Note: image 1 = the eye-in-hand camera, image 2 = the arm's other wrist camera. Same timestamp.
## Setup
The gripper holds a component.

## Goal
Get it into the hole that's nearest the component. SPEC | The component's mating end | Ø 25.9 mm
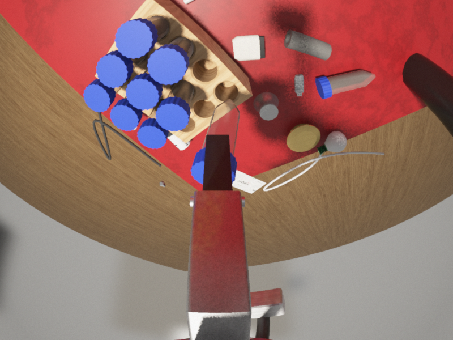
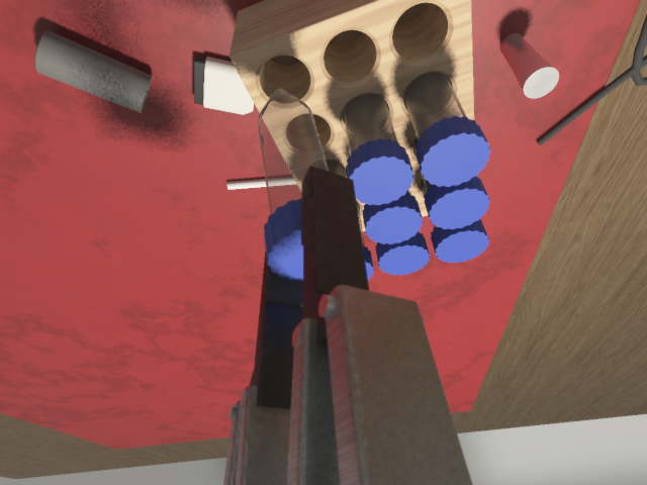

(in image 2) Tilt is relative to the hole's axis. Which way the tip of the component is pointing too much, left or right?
It points too much to the left.
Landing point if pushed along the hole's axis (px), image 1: (229, 94)
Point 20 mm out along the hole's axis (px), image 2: (285, 103)
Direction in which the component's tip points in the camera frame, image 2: [-0.18, -0.79, 0.59]
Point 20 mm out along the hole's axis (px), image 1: (226, 101)
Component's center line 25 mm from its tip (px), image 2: (286, 125)
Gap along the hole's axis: 16.8 mm
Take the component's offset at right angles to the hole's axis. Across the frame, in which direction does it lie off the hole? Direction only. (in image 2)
left
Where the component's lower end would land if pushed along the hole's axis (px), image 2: (280, 76)
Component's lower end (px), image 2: (279, 94)
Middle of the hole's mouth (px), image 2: (285, 82)
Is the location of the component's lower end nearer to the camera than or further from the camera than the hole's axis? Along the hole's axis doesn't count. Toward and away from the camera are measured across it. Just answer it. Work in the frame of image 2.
Nearer
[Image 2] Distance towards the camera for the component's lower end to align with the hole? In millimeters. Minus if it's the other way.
-3.1
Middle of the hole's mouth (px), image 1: (226, 92)
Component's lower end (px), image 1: (229, 101)
